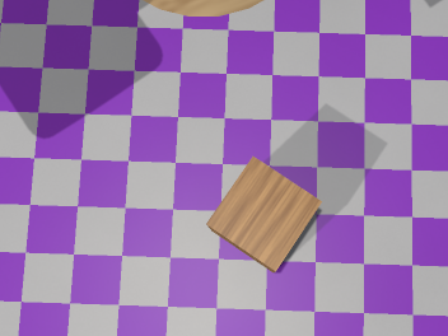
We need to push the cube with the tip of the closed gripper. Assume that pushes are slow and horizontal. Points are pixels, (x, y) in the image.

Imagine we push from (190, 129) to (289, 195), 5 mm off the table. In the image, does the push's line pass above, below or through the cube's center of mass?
Above it

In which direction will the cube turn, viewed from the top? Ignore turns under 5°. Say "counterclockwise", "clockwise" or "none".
clockwise
